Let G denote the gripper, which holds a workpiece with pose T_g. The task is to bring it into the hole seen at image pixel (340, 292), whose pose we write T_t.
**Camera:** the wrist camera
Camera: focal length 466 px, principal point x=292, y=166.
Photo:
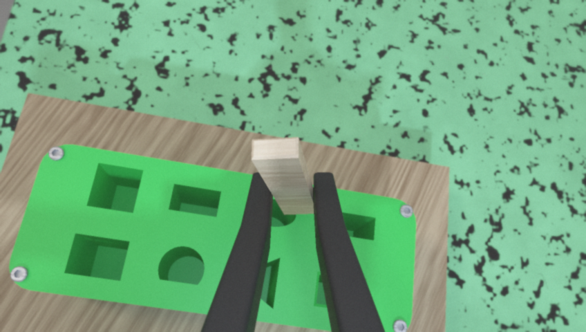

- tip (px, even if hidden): x=300, y=207
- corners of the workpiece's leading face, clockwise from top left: x=286, y=202, x=314, y=201, x=315, y=212, x=286, y=213
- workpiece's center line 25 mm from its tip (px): x=293, y=190
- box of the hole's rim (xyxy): [316, 274, 363, 309]
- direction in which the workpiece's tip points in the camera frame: [0.13, 0.34, 0.93]

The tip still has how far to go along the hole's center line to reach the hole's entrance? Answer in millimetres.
Unclear from nearly end-on: about 0 to 12 mm. A side view would settle it.
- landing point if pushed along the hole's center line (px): x=299, y=209

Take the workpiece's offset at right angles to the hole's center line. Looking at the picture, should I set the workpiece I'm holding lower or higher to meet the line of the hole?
lower

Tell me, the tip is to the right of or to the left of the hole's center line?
left

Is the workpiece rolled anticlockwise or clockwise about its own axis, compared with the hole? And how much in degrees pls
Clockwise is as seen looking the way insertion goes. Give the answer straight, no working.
7° anticlockwise

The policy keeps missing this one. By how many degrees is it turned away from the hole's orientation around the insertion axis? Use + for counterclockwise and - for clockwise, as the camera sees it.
7°

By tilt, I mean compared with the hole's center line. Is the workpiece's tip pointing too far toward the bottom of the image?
Yes
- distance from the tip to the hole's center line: 40 mm
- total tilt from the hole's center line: 16°
